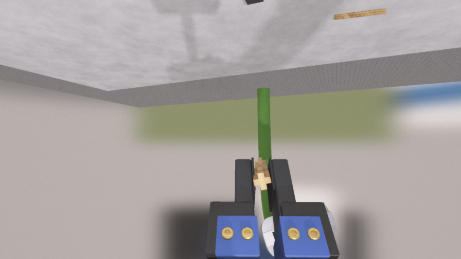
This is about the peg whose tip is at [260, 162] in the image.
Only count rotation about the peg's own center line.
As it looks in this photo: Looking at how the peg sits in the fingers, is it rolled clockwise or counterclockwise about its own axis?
counterclockwise
